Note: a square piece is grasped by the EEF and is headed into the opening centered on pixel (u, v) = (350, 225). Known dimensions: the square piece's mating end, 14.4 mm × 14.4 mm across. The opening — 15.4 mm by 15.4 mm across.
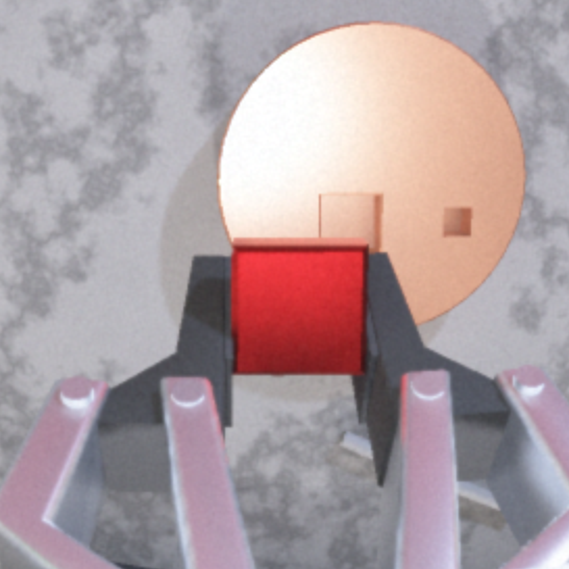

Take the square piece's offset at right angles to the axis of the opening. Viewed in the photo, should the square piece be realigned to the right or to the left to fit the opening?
Right

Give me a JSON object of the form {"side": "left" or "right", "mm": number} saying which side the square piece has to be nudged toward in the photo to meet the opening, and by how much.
{"side": "right", "mm": 19}

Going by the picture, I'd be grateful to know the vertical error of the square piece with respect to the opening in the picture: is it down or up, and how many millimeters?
Down, 1 mm

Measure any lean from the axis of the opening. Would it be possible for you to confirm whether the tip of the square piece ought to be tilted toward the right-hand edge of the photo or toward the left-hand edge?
It ought to be tilted toward the left-hand edge.

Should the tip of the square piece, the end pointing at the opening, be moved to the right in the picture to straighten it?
No
